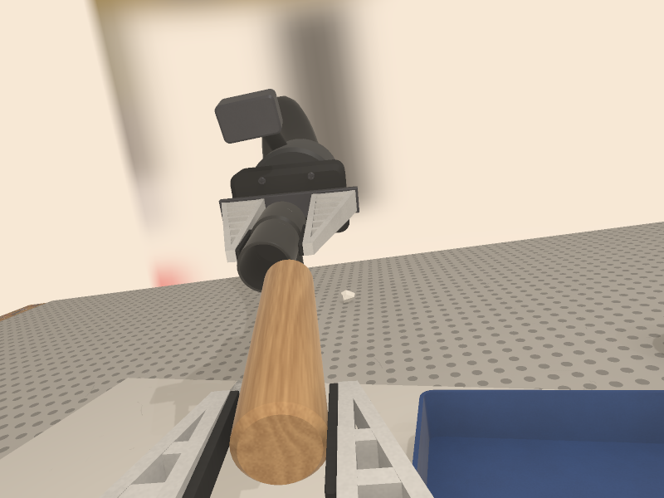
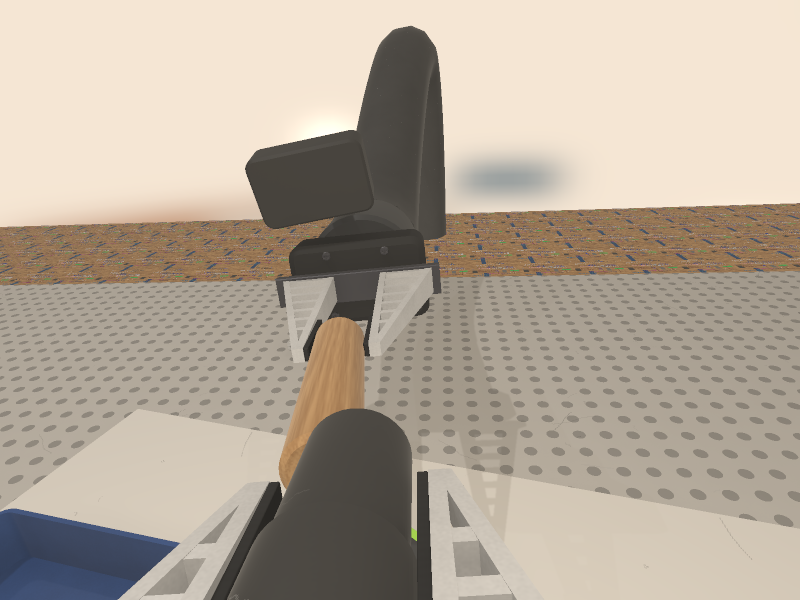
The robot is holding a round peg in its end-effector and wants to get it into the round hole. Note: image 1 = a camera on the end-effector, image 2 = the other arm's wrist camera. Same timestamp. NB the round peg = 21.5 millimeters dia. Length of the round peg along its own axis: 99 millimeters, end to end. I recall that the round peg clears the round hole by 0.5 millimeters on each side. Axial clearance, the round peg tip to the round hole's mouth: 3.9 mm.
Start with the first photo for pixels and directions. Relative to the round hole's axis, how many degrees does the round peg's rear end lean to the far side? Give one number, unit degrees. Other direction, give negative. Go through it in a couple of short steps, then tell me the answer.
If it were straight, the round peg would be seen about 25° from end-on
It's seen about 21° from end-on
Its rear end leans 25 - 21 = 4° to the near side, so its tip points to the far side
Answer: -4

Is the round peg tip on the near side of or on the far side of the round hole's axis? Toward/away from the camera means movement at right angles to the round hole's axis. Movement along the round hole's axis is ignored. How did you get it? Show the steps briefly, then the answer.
The first photo: tip at (288, 281), round hole at (264, 267)
The second photo: tip at (321, 473), round hole at (358, 457)
Let g be the gap along the axis, d the offset away from the first photo's camera, and s the offset to the right in the first photo
s ≈ 12.0 mm
In the first photo it looks 1.5 mm out along the axis: 0.42 g + 0.91 d - 0.07 s = 1.5
In the second photo it looks -5.5 mm out along the axis: 0.51 g - 0.63 d - 0.58 s = -5.5
Solving: g = 3.8 mm, d = 0.8 mm
Answer: far side

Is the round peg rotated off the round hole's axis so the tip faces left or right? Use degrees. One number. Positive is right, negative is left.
-4

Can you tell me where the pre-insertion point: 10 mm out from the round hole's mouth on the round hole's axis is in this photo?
(261, 277)

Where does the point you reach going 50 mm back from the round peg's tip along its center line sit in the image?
(286, 336)

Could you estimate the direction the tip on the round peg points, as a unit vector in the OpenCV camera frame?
[-0.08, -0.28, 0.96]

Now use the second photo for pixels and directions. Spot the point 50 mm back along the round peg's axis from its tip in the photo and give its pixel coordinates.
(333, 386)

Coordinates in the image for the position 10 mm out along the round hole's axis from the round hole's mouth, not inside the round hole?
(363, 436)

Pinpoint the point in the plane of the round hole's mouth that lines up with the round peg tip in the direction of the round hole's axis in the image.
(318, 482)

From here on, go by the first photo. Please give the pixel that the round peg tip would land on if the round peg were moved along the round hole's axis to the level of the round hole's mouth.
(289, 277)

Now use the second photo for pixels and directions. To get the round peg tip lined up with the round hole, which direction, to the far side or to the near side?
near side

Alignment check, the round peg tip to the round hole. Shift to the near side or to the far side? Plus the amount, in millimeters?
near side, 9.3 mm

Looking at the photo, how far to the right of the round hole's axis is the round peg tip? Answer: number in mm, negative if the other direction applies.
-7.7

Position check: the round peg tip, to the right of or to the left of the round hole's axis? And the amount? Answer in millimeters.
left, 7.7 mm
